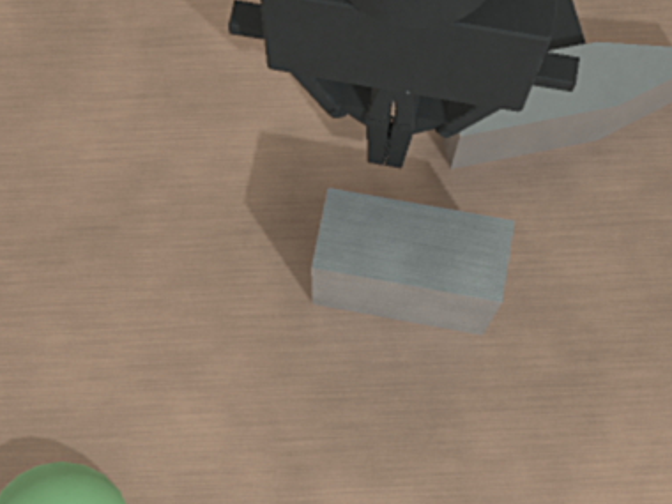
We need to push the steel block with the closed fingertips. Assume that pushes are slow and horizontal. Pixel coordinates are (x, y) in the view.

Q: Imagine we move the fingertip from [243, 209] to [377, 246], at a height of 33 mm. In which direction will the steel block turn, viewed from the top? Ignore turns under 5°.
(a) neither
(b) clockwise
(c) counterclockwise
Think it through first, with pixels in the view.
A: In the view, it goes mostly right.
The center of mass is at [408, 264]. Projected to the push's height, it's at [410, 255].
The push's line passes through the center of mass.
Pushing right, through the center of mass, slides it with almost no turn.
Answer: a
